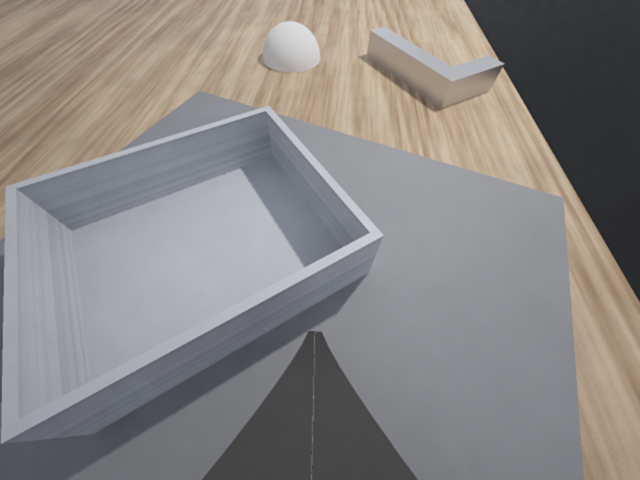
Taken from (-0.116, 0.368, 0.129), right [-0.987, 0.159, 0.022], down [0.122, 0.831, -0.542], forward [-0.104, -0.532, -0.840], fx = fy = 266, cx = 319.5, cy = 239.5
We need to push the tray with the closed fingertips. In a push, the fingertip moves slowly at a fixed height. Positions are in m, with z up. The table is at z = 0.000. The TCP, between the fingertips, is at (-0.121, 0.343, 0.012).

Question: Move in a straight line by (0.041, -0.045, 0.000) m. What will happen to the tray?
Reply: It slides along with almost no turn.
